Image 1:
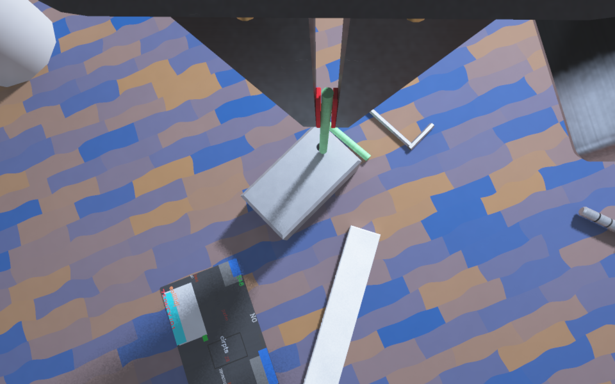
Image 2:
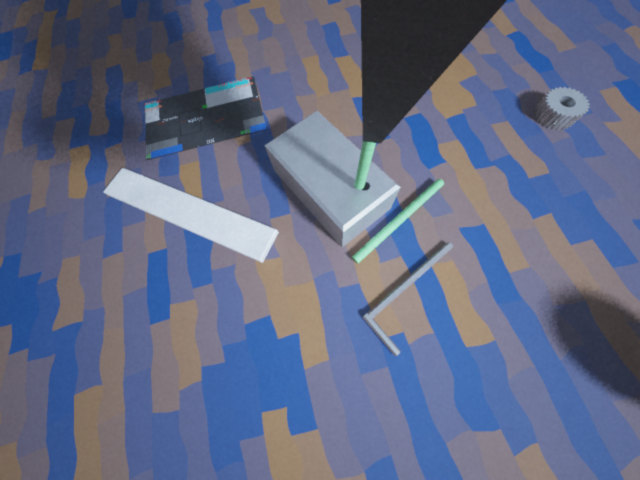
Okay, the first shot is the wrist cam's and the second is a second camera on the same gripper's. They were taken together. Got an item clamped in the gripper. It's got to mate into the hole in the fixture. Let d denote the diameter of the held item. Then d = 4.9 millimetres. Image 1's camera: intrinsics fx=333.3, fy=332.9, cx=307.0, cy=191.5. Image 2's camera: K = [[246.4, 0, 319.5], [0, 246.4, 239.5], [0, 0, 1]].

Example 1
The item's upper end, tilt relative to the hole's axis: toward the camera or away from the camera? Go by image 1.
away
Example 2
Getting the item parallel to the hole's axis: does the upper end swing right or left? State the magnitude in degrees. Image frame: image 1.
left, 1 degree
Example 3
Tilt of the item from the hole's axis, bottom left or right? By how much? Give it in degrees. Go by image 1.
left, 1 degree
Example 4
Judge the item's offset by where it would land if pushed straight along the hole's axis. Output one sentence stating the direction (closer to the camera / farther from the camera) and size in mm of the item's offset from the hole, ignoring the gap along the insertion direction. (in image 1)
The item is 2.7 mm closer to the camera.
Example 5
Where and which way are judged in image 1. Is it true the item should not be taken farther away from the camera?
No
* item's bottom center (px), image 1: [323, 150]
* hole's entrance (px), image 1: [320, 147]
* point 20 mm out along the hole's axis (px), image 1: [320, 136]
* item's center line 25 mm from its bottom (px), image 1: [324, 135]
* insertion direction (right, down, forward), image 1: [0.04, 0.16, 0.99]
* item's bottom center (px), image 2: [359, 185]
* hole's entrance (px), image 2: [364, 185]
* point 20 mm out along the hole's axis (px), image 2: [369, 160]
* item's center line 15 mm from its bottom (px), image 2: [363, 167]
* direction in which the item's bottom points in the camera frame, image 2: [0.03, 0.31, 0.95]
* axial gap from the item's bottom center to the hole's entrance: 2.4 mm
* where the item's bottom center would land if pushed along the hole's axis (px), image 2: [358, 187]
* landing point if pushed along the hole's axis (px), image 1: [323, 151]
